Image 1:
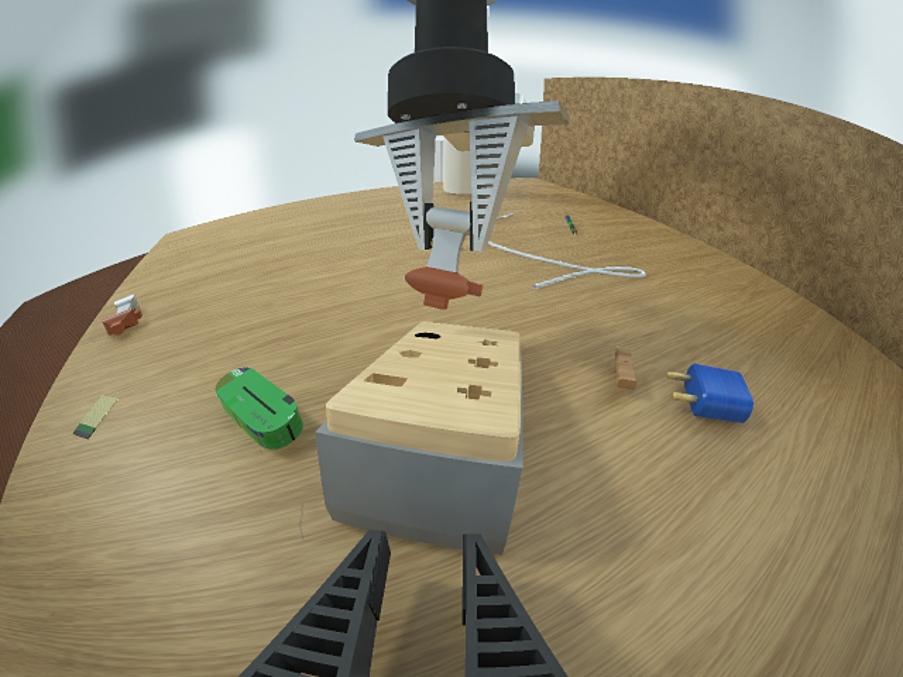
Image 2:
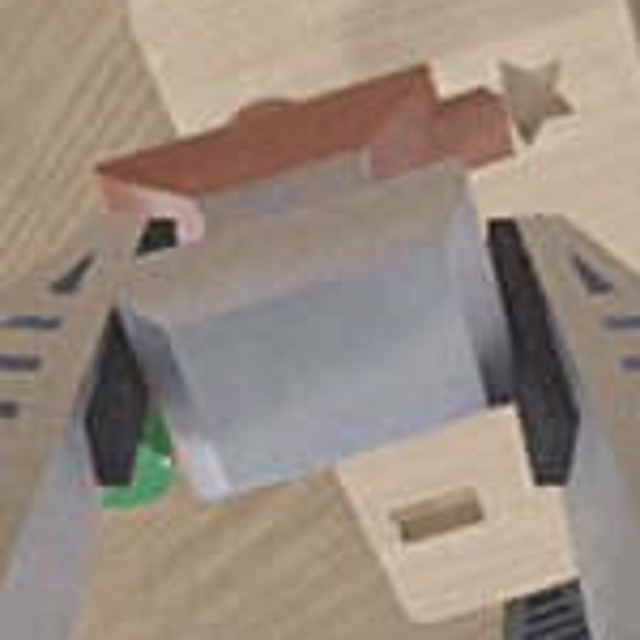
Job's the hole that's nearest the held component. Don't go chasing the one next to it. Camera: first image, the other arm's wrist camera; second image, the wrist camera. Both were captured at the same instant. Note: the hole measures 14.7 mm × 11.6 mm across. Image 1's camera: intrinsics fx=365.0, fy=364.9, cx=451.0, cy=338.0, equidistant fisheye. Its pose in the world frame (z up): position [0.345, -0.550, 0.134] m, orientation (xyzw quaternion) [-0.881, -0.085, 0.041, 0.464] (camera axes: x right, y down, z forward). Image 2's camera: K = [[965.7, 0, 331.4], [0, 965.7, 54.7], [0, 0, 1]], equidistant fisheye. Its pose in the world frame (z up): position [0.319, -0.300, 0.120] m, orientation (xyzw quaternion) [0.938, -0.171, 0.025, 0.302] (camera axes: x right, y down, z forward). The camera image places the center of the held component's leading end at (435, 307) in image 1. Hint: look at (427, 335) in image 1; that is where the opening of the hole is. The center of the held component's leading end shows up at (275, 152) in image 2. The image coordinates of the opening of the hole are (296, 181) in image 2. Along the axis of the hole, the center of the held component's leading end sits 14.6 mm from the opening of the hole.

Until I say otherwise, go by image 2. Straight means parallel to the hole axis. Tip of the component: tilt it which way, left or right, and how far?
5° to the right
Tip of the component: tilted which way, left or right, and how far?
5° to the left
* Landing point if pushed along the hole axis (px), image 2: (276, 112)
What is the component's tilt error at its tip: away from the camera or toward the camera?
The tip is off by 7° away from the camera.
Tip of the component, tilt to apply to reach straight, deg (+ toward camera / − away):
7°
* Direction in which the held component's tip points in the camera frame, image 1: [-0.20, 0.96, 0.21]
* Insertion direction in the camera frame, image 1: [-0.07, 0.96, 0.27]
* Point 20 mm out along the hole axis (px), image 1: (429, 300)
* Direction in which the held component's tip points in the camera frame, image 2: [-0.12, -0.16, 0.98]
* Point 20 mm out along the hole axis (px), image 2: (298, 249)
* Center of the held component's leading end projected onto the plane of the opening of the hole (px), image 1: (433, 331)
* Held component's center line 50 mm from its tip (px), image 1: (452, 221)
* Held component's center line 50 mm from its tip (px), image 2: (322, 335)
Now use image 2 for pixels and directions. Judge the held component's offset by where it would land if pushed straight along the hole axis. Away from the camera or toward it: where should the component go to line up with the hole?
Away from it
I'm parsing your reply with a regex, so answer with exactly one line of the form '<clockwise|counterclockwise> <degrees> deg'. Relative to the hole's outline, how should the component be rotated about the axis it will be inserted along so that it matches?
counterclockwise 4 deg
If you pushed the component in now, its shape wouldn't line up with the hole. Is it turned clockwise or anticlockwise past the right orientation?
It's turned clockwise past it.
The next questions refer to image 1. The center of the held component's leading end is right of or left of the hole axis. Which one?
Right
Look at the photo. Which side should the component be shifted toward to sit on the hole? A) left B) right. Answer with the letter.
A
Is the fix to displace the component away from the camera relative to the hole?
No
